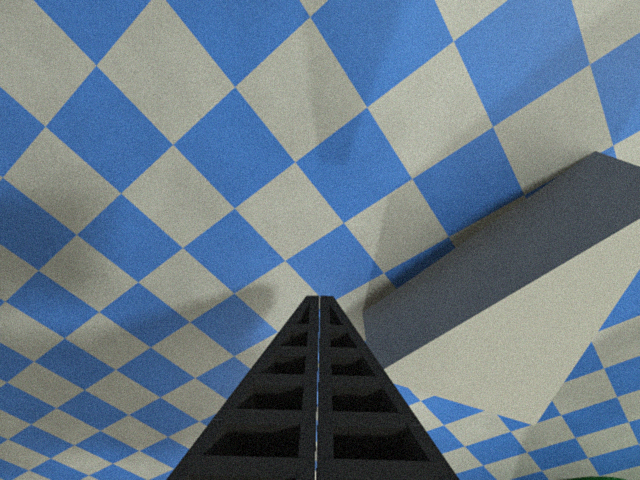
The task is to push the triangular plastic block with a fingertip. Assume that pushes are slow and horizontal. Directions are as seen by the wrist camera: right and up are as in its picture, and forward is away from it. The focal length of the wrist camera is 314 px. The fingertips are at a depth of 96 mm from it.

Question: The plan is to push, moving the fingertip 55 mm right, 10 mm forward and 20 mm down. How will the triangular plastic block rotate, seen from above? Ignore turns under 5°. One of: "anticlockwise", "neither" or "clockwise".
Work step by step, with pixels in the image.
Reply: The push goes from (319, 308) to (483, 359).
In the image, it goes mostly right.
The center of mass is at (492, 316). Projected to the push's height, it's at (505, 337).
The push's line passes below the center of mass.
Pushing right, below the center of mass, turns it counterclockwise.
Answer: anticlockwise
